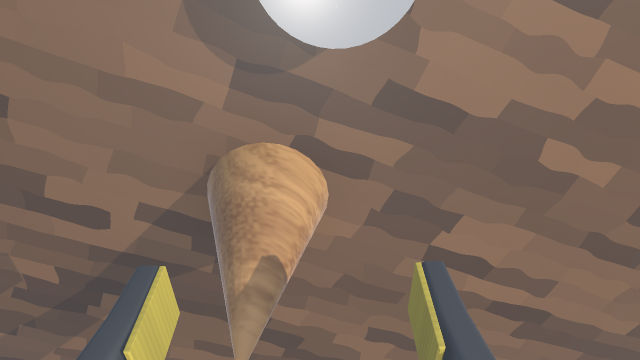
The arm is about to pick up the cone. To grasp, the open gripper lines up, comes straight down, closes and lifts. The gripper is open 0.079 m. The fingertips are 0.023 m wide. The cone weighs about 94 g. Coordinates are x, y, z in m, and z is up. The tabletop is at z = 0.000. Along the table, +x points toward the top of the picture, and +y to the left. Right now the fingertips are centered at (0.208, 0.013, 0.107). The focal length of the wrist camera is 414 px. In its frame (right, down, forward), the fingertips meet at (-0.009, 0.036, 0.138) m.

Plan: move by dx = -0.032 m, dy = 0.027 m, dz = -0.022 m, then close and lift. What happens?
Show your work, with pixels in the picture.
Open fingertips: (139, 301) and (327, 299)
Their height above the table: 0.084 m
Way in: clear.
The fingers overlap it by 0.023 m from their tips.
Width at the pads: 0.018 m
Once gripped, the pads press on it about 15° from head-on.
Weight: about 94 g
Center of mass: (262, 227), 0.002 m horizontally from the middle of where it's gripped
The pads can hold that.
Answer: It's held firmly, and lifts cleanly.
